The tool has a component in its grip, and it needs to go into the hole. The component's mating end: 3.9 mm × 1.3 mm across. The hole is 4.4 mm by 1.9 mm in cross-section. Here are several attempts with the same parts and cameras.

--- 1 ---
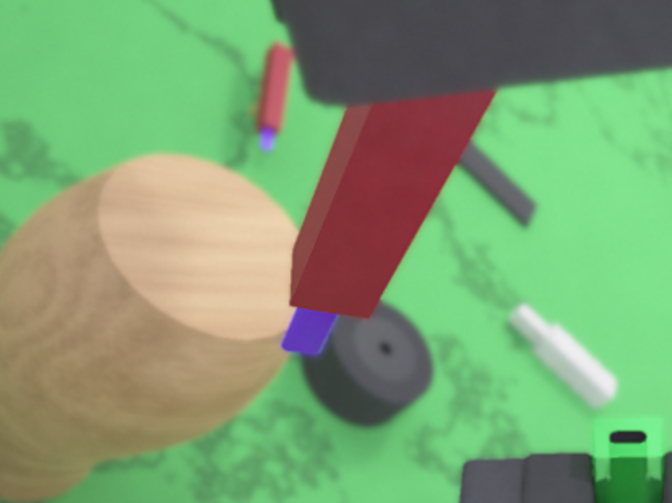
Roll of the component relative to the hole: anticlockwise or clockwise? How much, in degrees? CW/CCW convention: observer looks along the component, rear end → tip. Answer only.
Anticlockwise, 13 degrees

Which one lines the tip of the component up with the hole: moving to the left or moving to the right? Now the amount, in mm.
Right, 30.8 mm

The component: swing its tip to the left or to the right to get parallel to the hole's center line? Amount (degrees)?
Right, 29 degrees
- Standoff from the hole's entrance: 16.6 mm

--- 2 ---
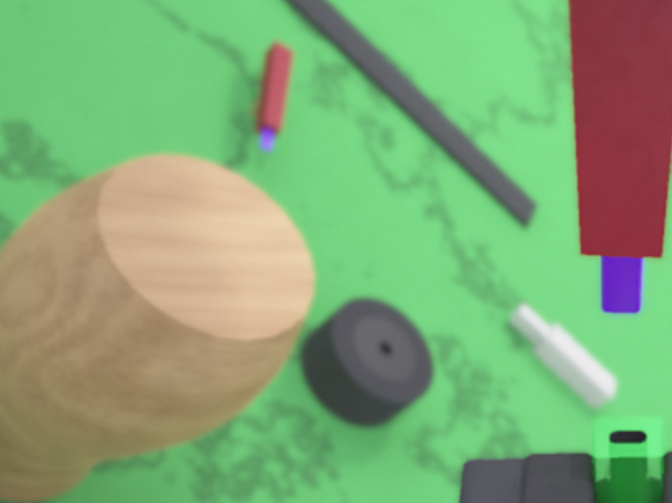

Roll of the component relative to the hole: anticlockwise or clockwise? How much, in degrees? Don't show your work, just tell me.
Clockwise, 3 degrees

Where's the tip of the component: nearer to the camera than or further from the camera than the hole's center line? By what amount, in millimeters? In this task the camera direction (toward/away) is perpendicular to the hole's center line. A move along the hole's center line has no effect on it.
Nearer, 1.1 mm

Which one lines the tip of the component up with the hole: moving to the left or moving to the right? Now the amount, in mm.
Right, 0.5 mm

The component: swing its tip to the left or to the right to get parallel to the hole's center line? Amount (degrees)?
Right, 2 degrees

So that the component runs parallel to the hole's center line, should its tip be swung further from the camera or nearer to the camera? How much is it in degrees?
Nearer, 2 degrees
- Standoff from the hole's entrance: 21.6 mm

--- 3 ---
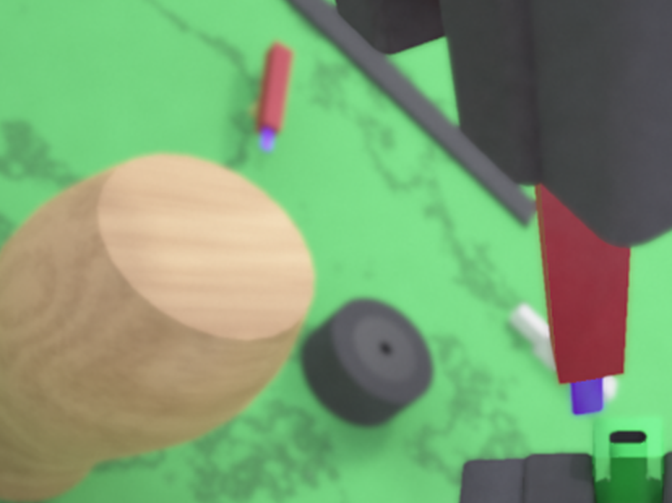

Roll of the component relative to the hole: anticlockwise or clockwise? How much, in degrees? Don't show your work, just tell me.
Anticlockwise, 11 degrees

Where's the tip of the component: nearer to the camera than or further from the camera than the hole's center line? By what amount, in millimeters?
Further, 3.3 mm

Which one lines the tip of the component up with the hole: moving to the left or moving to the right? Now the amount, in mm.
Right, 4.4 mm

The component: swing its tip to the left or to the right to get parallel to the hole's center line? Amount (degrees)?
Right, 1 degree

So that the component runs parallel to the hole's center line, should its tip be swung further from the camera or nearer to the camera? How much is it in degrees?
Nearer, 3 degrees
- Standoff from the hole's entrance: 1.0 mm

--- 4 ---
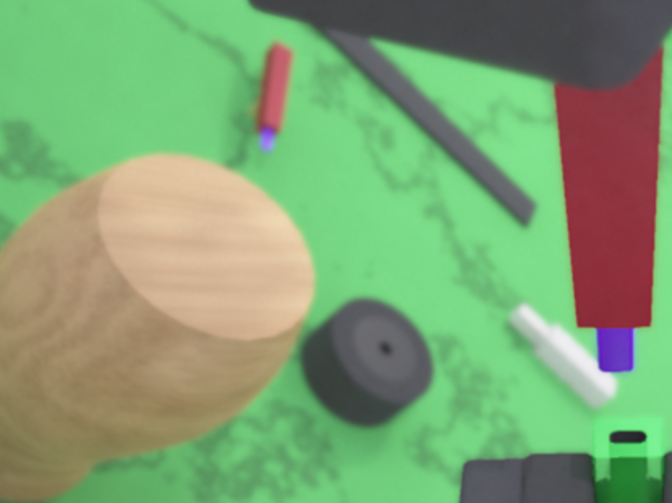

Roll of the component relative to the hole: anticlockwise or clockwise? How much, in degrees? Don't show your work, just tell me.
Clockwise, 1 degree

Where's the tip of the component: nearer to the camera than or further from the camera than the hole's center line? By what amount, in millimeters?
Nearer, 0.1 mm

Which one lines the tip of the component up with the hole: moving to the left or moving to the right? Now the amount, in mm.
Right, 1.1 mm

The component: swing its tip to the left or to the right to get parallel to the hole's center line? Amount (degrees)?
0 degrees

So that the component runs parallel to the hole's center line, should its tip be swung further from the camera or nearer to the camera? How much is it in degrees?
Nearer, 2 degrees
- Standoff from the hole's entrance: 11.9 mm

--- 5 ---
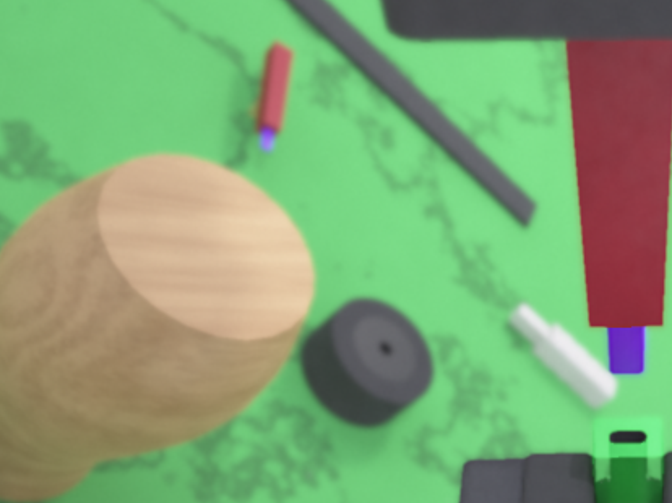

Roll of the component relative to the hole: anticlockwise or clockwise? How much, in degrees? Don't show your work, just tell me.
0 degrees

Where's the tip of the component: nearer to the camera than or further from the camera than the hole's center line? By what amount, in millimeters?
0.0 mm

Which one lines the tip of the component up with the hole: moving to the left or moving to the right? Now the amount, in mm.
0.0 mm

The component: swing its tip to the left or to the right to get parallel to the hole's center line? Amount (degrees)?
0 degrees

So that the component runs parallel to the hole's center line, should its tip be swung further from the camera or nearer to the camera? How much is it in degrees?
0 degrees
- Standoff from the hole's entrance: 11.4 mm

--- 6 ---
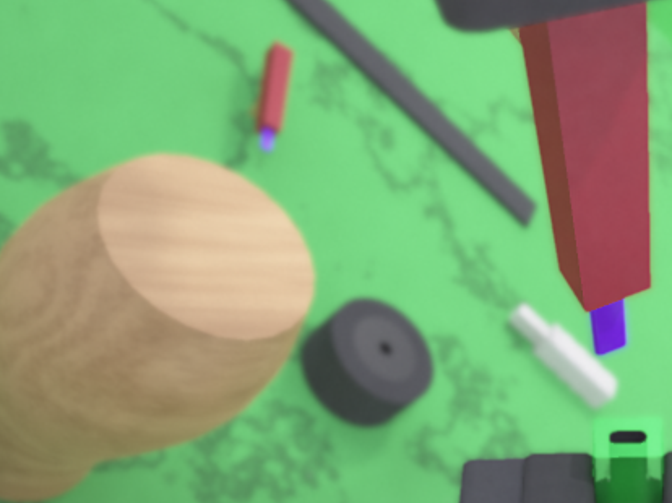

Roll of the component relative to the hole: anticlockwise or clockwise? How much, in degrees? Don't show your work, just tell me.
Anticlockwise, 25 degrees

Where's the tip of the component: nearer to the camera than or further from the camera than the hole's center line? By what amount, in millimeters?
Further, 2.9 mm

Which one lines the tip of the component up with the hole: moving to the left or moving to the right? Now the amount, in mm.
Right, 1.6 mm

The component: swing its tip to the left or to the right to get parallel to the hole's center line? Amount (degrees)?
Left, 2 degrees
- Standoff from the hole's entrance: 11.7 mm

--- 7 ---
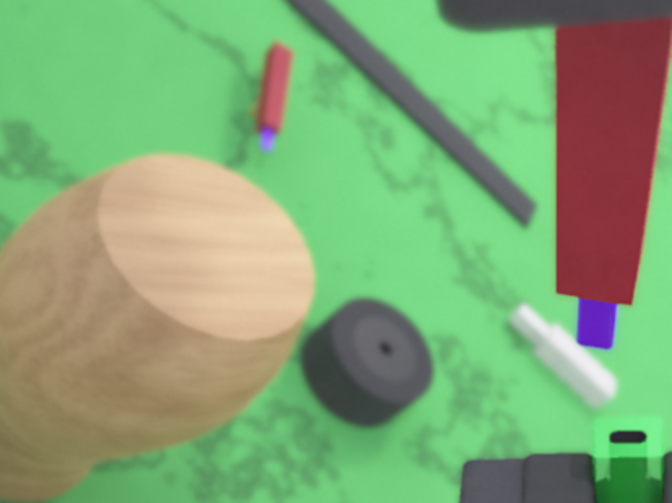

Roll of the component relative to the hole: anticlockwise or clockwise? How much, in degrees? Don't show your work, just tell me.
Clockwise, 9 degrees

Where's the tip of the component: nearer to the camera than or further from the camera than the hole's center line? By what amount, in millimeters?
Nearer, 0.2 mm

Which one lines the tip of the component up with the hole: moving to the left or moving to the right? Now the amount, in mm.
Right, 3.1 mm

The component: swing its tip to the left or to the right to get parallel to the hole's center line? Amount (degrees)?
Right, 5 degrees

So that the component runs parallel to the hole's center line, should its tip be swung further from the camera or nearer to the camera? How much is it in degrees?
Nearer, 3 degrees
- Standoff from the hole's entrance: 15.9 mm
